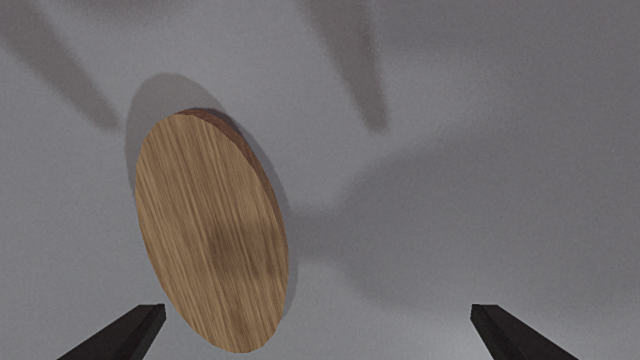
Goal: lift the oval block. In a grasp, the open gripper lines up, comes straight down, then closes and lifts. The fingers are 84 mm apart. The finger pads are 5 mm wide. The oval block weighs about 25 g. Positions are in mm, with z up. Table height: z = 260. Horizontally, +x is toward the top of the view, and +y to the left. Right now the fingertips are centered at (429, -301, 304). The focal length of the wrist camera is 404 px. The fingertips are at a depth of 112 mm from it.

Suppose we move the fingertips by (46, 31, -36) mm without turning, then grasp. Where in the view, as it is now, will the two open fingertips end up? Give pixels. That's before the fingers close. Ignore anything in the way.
(97, 123) and (353, 124)

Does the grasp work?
No
